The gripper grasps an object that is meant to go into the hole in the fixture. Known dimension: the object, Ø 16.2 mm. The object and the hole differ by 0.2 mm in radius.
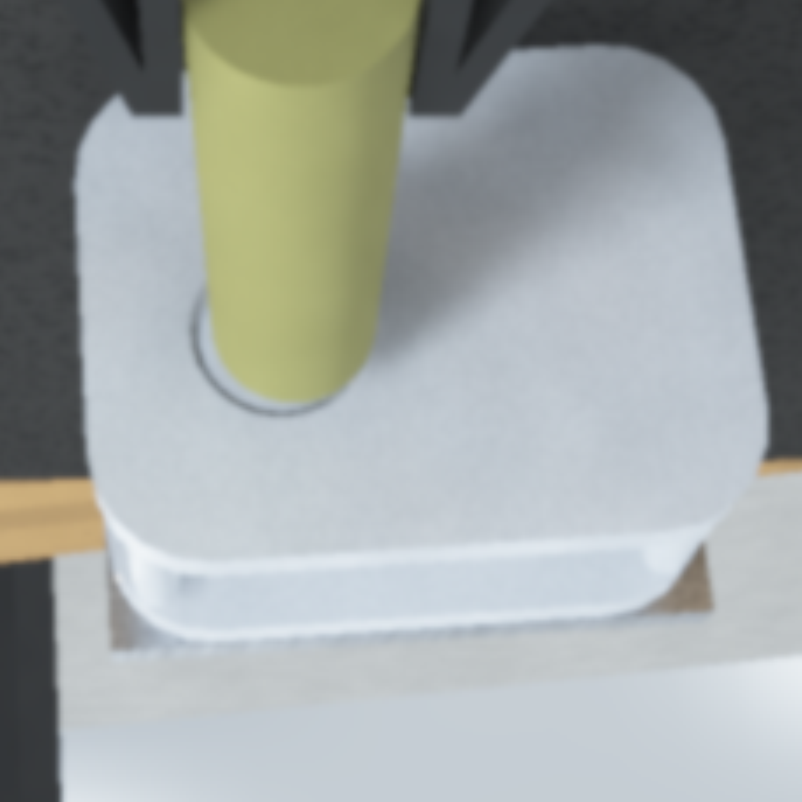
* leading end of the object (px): (293, 322)
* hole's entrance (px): (281, 328)
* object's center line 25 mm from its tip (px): (294, 241)
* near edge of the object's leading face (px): (289, 403)
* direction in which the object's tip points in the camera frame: [0.02, 0.37, 0.93]
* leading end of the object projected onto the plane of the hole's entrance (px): (292, 343)
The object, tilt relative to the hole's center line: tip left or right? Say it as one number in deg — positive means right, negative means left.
1
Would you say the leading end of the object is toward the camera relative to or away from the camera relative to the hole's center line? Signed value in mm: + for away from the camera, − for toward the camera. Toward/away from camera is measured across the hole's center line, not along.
-1.5
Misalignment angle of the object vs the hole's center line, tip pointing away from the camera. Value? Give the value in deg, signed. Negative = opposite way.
2
